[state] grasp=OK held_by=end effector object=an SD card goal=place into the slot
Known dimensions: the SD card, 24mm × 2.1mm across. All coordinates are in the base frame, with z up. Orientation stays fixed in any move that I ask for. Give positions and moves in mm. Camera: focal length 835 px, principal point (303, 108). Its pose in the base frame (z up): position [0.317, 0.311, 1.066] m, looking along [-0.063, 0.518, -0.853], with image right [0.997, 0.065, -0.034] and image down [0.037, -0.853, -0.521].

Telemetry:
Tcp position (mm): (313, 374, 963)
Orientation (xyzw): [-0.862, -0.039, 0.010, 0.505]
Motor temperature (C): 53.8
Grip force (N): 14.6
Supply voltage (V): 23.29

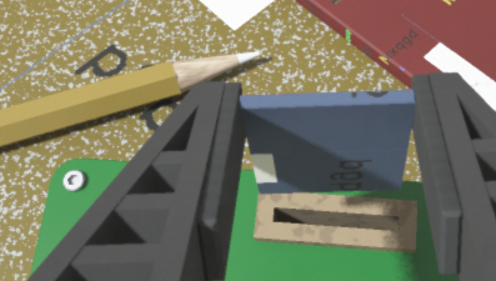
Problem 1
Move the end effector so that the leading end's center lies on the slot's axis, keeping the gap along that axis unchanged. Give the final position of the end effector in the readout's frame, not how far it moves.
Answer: (314, 375, 963)
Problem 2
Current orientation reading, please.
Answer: [-0.862, -0.039, 0.010, 0.505]
